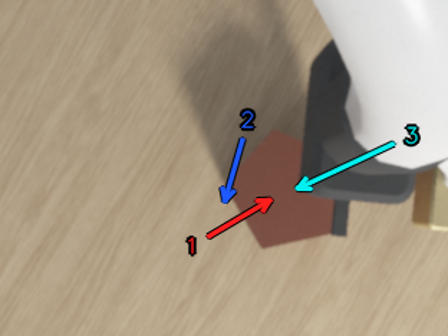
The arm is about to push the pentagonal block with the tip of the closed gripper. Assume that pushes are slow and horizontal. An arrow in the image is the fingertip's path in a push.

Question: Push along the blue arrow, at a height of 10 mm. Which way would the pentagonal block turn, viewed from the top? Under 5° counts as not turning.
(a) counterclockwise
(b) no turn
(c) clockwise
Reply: a
